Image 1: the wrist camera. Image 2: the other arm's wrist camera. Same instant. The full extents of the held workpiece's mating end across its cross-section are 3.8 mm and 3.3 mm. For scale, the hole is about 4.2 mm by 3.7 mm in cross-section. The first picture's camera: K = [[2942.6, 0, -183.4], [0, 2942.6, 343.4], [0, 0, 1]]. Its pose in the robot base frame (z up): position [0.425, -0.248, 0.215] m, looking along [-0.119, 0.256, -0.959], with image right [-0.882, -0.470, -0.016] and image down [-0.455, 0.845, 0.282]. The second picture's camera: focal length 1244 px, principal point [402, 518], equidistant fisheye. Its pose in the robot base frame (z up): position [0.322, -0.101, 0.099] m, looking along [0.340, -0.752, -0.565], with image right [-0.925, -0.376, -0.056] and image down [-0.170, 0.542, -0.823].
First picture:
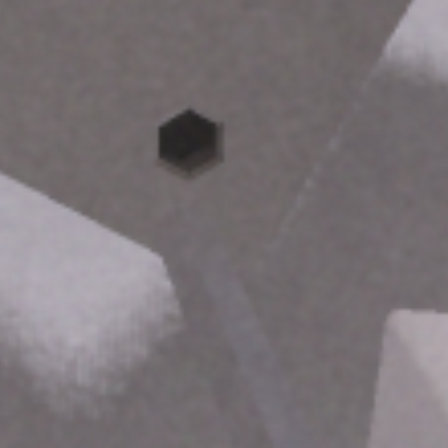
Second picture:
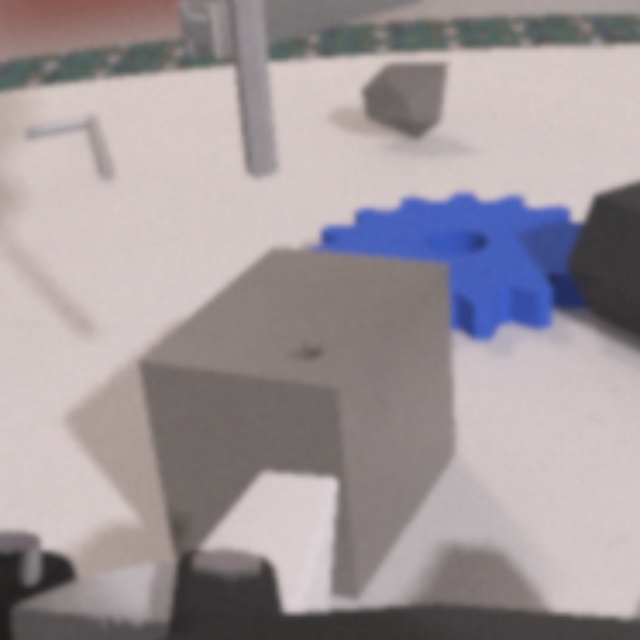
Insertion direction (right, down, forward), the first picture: [0.02, -0.28, 0.96]
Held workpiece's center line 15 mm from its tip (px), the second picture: [249, 46]
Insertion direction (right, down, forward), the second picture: [0.06, 0.82, 0.56]
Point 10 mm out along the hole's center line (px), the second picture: [296, 277]
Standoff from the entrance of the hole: 23.4 mm
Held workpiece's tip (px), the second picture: [262, 173]
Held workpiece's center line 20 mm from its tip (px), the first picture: [227, 335]
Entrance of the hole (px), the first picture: [189, 142]
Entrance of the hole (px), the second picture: [304, 351]
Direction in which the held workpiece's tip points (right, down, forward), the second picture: [0.06, 0.82, 0.56]
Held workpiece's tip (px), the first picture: [185, 235]
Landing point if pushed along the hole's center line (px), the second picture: [282, 354]

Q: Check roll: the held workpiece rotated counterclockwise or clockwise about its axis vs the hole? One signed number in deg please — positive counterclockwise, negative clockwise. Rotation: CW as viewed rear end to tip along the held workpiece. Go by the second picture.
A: 23
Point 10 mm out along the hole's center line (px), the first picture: [206, 178]
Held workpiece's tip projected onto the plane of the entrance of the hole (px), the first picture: [147, 145]
